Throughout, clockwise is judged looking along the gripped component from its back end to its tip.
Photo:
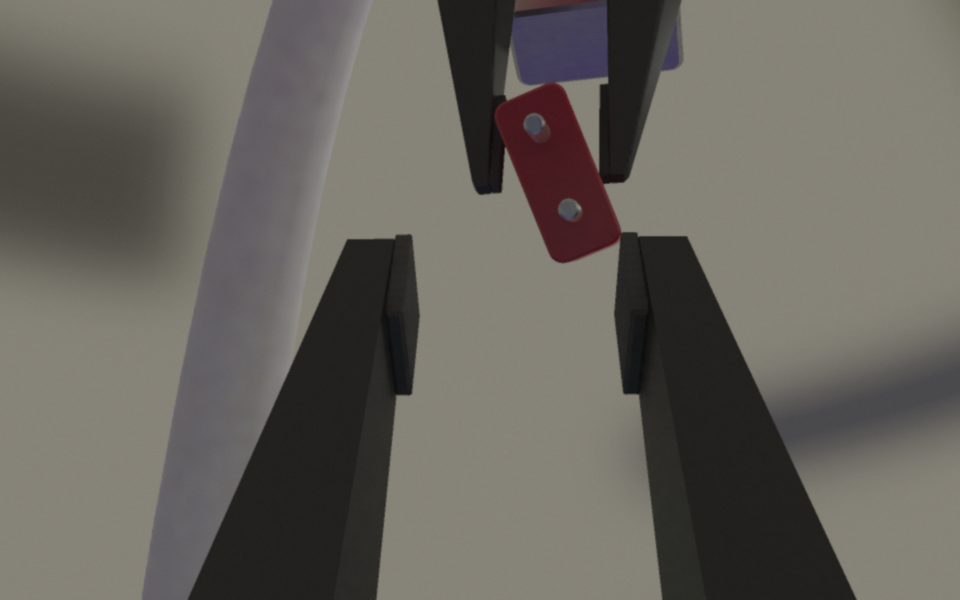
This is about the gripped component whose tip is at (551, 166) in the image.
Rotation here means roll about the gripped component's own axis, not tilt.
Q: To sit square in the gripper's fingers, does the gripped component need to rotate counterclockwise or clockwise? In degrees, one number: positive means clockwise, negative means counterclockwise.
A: -18
